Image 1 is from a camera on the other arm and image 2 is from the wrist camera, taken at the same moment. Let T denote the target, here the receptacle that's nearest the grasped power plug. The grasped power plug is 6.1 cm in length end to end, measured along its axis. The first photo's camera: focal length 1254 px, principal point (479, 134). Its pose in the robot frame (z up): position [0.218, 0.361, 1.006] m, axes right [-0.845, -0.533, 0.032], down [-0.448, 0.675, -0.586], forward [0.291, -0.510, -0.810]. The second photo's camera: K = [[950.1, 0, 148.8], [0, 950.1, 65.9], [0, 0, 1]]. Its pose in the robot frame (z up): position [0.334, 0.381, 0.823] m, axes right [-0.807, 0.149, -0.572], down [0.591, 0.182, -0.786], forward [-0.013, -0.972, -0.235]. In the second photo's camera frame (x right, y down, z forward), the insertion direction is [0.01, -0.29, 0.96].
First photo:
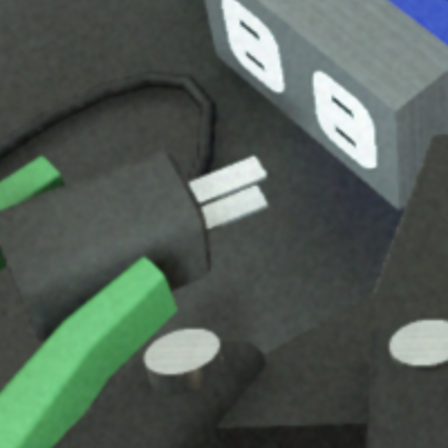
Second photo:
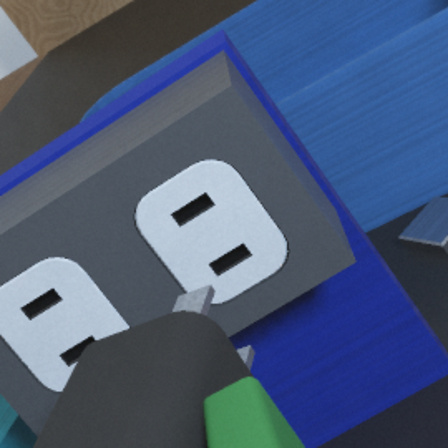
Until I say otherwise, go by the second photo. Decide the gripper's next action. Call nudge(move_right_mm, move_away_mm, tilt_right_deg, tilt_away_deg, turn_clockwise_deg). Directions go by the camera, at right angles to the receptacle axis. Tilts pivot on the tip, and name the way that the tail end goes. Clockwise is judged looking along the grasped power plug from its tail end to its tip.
nudge(0.7, -2.7, 16, -4, -3)
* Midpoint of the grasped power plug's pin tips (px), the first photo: (262, 181)
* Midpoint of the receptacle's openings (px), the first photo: (343, 121)
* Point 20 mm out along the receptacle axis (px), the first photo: (284, 168)
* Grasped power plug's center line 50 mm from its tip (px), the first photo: (63, 262)
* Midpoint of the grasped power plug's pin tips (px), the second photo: (217, 322)
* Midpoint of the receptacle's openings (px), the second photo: (211, 234)
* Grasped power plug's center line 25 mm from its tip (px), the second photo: (180, 432)
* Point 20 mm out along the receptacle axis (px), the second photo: (217, 290)
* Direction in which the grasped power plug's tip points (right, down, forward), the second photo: [0.27, -0.37, 0.89]
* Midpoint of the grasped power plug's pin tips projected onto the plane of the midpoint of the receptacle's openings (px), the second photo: (209, 248)
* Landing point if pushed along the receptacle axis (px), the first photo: (339, 122)
